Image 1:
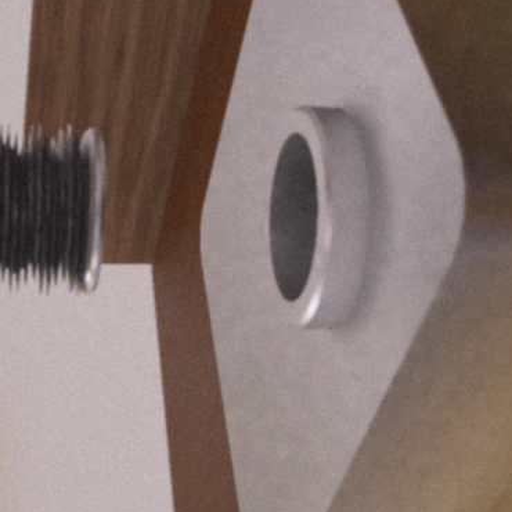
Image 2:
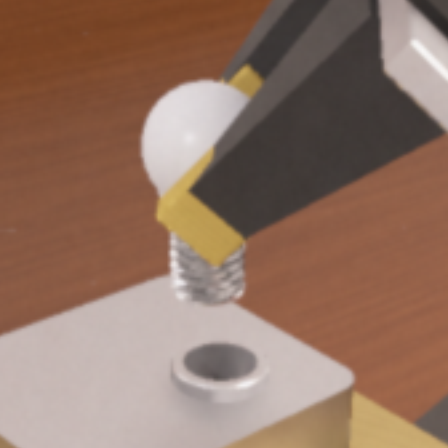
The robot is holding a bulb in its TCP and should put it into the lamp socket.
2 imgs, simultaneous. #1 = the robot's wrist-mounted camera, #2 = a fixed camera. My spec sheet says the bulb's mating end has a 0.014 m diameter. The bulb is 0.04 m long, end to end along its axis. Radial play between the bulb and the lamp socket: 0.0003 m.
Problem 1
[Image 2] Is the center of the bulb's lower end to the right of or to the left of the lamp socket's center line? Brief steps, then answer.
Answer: Leading end at (207, 290), lamp socket at (220, 361)
Gap along the axis ≈ 15.5 mm
Pushed straight in, it lands at (207, 360)
Its miss has a component of 13.0 px left
Scale that way ≈ 5.18 px/mm
Offset = 13.0 / 5.18 = 2.5 mm
Final answer: Left

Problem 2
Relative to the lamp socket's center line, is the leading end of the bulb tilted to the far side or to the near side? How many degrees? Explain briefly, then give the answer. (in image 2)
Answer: Leading end at (207, 290)
30 mm back along its center line: (207, 142)
If it were straight, that would be at (207, 142)
The difference has a component of 0.0 px to the far side
At about 2.25 px/mm, that's 0.0 / 2.25 = 0.0 mm
Its tail end leans asin(0.0 / 30) = 0° that way
Final answer: 0°
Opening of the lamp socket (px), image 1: (291, 216)
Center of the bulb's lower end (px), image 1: (96, 211)
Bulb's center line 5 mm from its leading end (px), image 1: (29, 209)
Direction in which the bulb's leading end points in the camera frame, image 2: [-0.09, 0.82, 0.56]
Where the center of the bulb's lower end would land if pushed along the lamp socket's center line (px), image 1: (283, 216)
